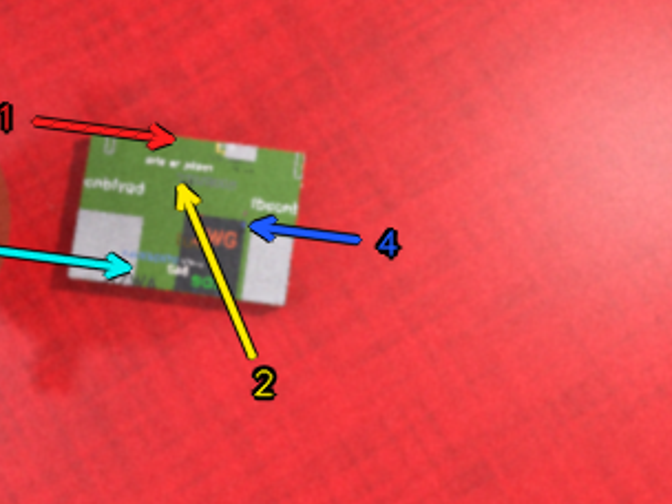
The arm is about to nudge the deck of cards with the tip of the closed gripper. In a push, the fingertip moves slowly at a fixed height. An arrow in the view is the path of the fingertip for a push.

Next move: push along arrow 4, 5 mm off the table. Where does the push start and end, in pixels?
From [357, 239] to [254, 226]

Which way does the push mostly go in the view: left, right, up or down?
left

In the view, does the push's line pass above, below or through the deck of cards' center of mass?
Through it

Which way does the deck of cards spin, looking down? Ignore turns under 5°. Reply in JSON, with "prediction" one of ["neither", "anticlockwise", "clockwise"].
{"prediction": "neither"}
